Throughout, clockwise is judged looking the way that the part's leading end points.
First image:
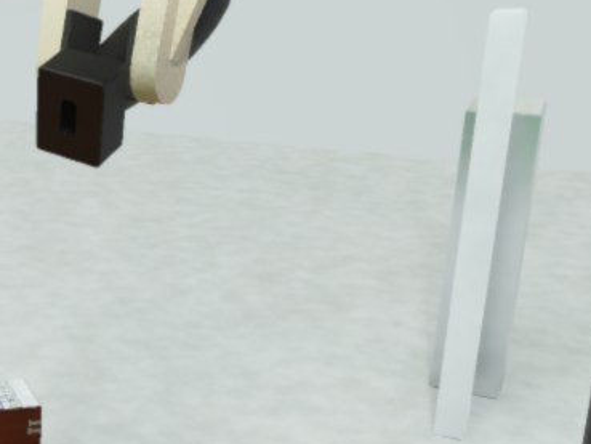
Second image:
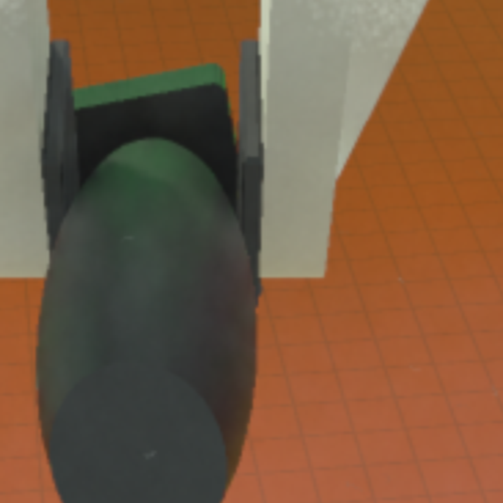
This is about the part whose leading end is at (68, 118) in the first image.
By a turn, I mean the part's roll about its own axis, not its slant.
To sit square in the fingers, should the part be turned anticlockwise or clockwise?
clockwise
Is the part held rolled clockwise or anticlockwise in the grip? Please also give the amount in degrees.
anticlockwise, 11 degrees
